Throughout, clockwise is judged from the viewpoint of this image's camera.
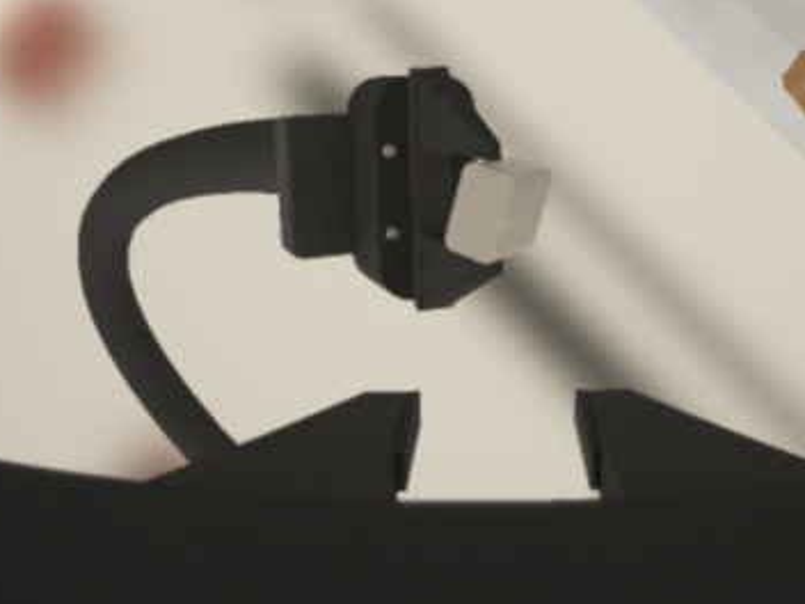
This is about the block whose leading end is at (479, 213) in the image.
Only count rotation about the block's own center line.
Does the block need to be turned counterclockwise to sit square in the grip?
Yes
